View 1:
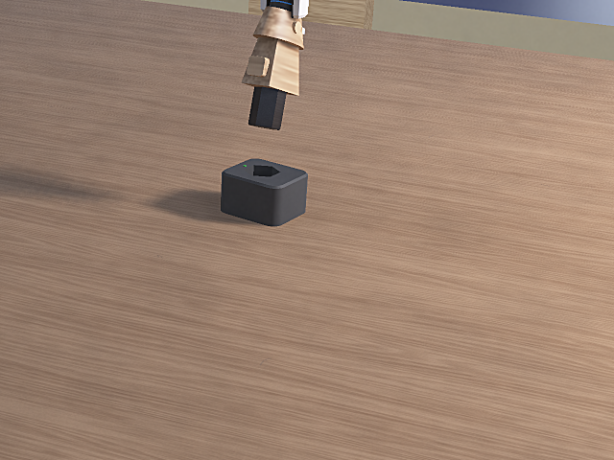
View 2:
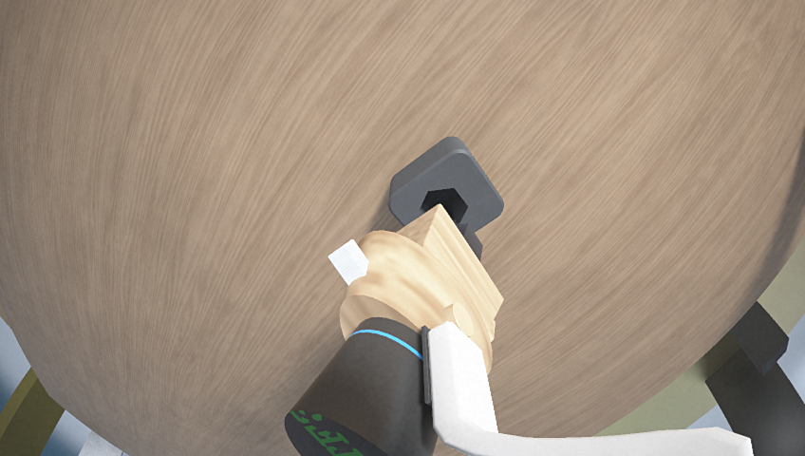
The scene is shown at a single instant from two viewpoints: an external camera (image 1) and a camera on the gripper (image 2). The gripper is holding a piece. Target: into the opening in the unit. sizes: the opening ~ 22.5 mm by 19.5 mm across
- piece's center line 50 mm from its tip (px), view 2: x=426, y=315
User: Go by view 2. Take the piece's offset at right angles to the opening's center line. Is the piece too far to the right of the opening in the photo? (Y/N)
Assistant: Y
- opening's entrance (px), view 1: x=261, y=170
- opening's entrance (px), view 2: x=443, y=209
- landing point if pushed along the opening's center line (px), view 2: x=448, y=211
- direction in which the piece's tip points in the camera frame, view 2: [0.29, -0.26, 0.92]
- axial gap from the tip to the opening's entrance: 28.0 mm
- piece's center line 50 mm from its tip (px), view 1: x=278, y=43
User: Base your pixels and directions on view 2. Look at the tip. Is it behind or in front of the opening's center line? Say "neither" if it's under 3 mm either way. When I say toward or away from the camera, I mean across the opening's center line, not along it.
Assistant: neither
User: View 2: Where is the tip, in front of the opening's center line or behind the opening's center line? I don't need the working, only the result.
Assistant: behind
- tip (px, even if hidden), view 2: x=456, y=245
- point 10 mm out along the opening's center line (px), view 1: x=262, y=155
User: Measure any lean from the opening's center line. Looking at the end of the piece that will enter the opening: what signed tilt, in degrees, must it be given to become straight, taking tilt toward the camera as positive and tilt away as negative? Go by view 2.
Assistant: 17°
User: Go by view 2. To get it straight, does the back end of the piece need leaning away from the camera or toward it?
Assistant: Away from the camera
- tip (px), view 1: x=264, y=127
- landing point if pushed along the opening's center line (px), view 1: x=261, y=172
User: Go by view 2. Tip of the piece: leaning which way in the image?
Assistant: Right
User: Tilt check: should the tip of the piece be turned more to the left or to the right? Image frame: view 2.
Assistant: left
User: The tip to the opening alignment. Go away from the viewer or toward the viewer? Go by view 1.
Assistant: away
